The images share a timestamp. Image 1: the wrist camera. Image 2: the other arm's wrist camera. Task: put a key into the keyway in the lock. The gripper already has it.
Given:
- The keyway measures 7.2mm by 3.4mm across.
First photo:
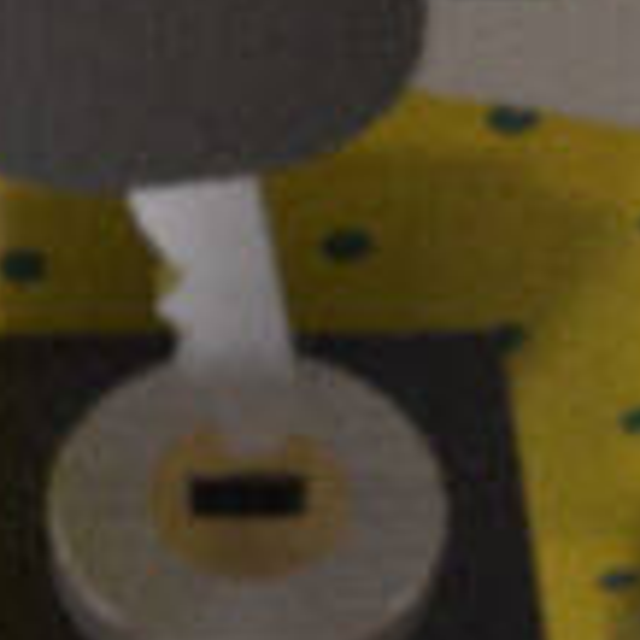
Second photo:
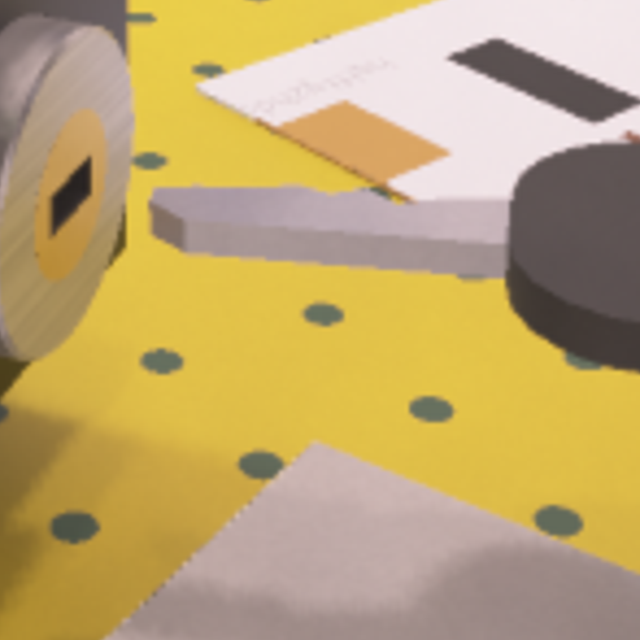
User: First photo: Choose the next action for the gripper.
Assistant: Swing the key's tail end 10 deg to the right and 4 deg away from the viewer, pivoting on its tip. Then guide it straight in.
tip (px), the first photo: [252, 436]
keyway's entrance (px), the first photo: [248, 496]
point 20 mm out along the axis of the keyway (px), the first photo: [262, 278]
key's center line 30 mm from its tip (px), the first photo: [169, 83]
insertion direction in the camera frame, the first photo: [0.00, 0.79, 0.62]
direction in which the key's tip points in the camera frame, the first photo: [0.17, 0.74, 0.64]
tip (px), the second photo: [152, 210]
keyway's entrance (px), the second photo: [71, 194]
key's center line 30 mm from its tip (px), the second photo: [589, 244]
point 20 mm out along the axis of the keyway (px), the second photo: [342, 251]
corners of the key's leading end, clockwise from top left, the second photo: [154, 187], [155, 220], [149, 234], [148, 200]
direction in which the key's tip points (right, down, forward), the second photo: [-0.98, -0.07, 0.17]
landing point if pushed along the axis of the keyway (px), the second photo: [71, 194]
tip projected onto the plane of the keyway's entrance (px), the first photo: [248, 497]

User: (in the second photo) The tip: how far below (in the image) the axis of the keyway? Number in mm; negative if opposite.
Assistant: -0.1
